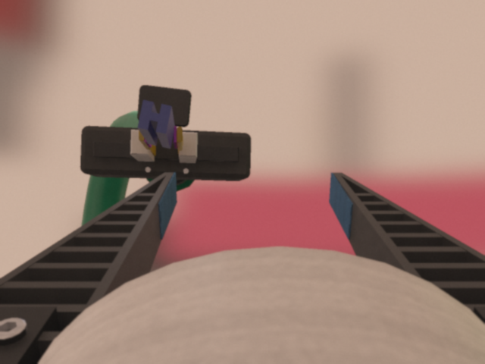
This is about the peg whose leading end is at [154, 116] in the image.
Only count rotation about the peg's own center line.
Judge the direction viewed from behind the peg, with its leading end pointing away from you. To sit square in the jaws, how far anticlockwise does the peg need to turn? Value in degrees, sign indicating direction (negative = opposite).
-10
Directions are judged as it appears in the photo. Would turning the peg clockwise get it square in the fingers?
No
